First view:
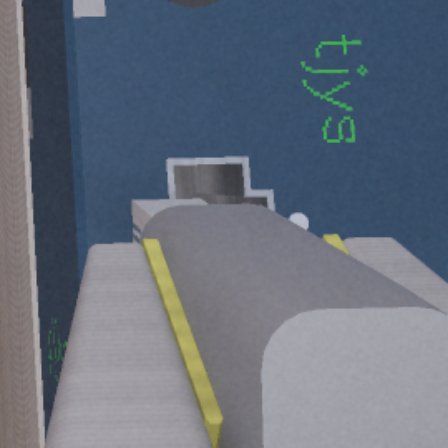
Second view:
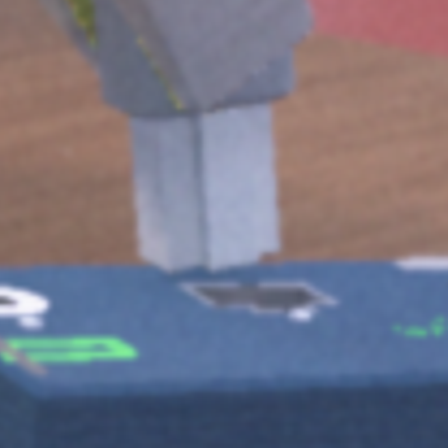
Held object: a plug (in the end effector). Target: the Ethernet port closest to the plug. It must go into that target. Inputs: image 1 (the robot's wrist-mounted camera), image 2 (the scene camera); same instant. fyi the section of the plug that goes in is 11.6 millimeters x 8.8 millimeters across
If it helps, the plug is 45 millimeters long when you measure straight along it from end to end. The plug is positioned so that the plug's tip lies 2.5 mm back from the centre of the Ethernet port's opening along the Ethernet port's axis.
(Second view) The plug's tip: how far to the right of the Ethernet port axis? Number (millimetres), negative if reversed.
-5

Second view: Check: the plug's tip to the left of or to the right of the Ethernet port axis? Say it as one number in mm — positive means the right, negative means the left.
-5

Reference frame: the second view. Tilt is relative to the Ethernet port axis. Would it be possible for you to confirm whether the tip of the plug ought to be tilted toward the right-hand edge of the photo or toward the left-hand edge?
It ought to be tilted toward the left-hand edge.

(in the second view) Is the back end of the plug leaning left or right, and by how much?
Left, 9°

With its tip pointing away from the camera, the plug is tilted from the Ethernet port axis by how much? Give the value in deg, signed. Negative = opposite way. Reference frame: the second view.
+2

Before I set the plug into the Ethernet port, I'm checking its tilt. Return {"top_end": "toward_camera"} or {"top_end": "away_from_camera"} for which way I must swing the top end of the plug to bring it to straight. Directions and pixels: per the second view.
{"top_end": "away_from_camera"}

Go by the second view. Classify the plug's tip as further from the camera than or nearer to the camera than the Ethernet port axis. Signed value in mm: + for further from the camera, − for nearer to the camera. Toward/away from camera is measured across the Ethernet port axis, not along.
+4

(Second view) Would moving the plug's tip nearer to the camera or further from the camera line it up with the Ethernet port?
Nearer

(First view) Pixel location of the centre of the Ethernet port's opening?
(212, 225)

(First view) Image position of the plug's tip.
(167, 259)

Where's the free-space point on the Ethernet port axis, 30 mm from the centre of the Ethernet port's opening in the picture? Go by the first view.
(349, 248)

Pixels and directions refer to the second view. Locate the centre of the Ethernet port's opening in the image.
(259, 295)

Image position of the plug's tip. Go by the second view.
(210, 256)

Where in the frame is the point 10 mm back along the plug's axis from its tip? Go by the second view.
(202, 152)

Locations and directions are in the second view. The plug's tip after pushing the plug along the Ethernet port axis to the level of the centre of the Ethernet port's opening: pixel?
(207, 281)

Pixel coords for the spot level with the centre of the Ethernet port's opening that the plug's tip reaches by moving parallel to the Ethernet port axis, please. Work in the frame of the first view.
(159, 256)

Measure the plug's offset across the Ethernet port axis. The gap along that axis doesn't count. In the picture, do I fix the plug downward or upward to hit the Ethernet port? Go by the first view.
Fix it upward in the picture.

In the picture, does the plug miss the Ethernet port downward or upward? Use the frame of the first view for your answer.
It misses downward in the picture.

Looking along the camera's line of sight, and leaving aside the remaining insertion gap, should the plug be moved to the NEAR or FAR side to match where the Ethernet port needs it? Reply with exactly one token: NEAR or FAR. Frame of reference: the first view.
FAR

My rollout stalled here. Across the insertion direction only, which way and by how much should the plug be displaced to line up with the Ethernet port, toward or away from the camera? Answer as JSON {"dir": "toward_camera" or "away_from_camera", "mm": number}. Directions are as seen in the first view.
{"dir": "away_from_camera", "mm": 5}
